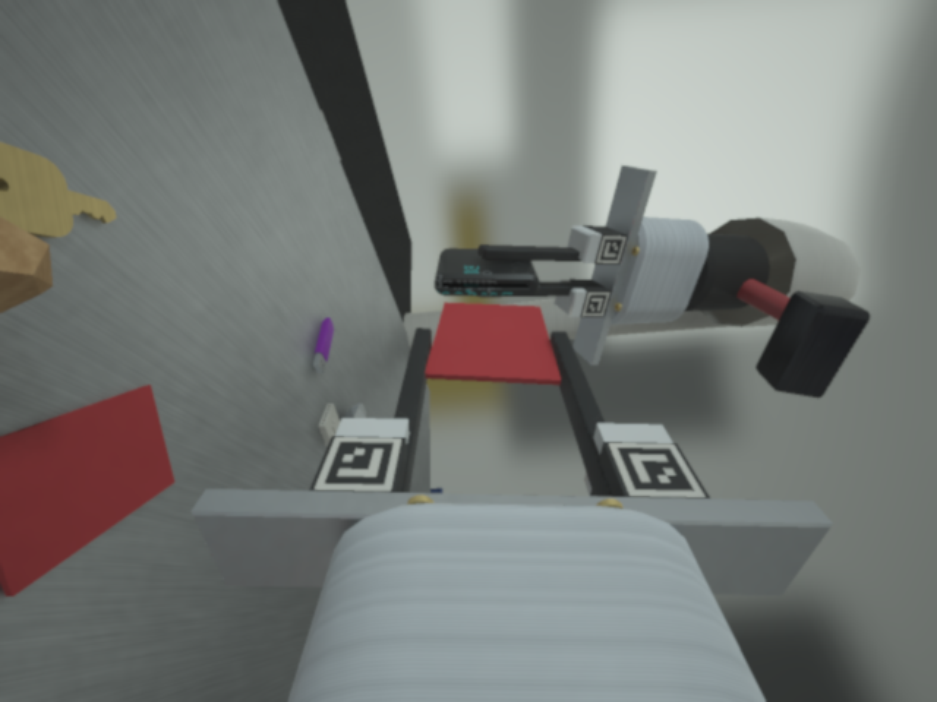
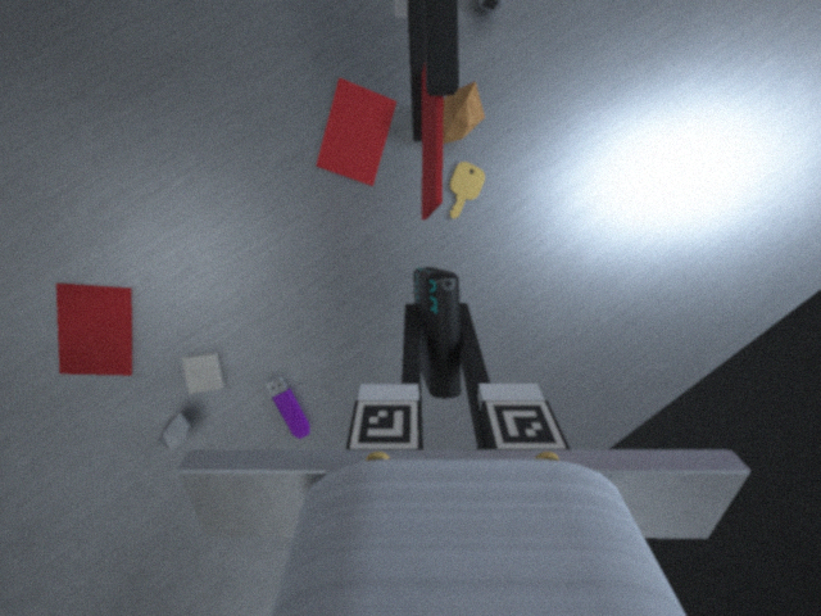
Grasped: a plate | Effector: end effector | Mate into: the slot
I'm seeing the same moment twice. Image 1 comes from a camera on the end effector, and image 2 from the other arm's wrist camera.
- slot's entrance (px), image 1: [485, 285]
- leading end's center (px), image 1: [492, 306]
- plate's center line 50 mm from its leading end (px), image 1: [492, 359]
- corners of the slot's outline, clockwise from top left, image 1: [441, 282], [529, 284], [529, 289], [441, 287]
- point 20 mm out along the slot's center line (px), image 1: [487, 302]
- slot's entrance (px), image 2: [433, 269]
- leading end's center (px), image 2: [430, 213]
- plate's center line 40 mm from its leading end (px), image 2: [431, 107]
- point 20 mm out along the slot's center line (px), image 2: [432, 220]
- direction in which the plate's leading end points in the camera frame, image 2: [0.00, 0.99, 0.11]
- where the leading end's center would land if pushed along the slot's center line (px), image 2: [432, 270]
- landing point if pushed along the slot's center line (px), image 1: [489, 287]
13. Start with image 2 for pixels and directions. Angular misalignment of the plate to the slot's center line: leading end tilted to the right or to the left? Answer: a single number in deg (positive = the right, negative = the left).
-2
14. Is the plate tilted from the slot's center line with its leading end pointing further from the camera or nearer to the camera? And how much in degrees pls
nearer, 3°
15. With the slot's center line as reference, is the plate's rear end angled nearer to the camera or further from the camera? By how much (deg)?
further, 3°
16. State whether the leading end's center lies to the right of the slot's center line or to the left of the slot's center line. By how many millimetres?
left, 0.6 mm
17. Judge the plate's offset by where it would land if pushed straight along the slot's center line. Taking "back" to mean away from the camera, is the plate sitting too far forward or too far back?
too far forward
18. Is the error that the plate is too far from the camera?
No
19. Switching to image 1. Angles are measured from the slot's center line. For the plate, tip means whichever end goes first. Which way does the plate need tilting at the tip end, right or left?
Left
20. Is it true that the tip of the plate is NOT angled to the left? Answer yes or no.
yes
